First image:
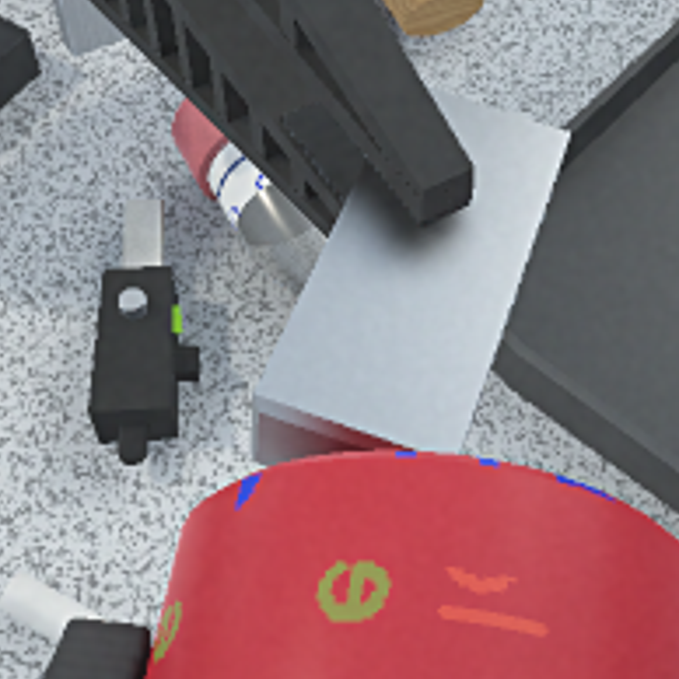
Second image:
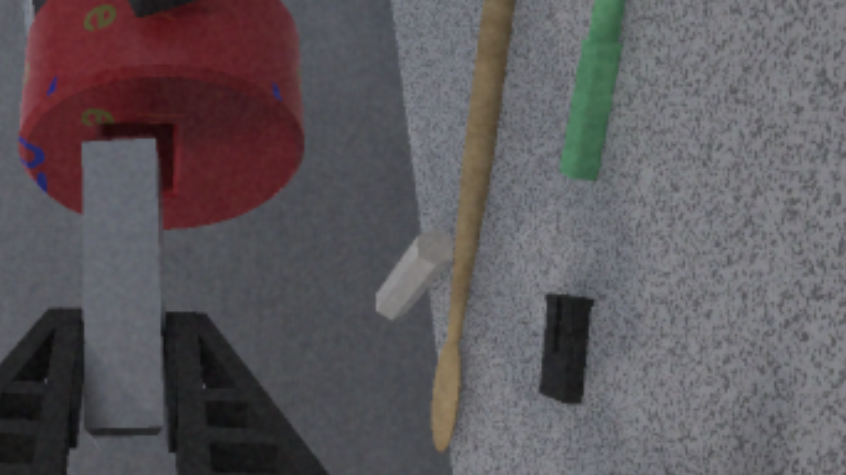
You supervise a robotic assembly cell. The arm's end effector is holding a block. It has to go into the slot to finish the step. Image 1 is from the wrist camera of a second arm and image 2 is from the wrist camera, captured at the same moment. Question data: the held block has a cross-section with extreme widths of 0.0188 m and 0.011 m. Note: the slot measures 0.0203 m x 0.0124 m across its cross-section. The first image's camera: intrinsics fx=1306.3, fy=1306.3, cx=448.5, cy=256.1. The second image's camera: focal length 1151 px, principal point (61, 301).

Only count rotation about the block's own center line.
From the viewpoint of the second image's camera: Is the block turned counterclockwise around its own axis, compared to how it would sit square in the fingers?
Yes
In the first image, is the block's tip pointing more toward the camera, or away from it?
Toward
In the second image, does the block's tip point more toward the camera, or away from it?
Away
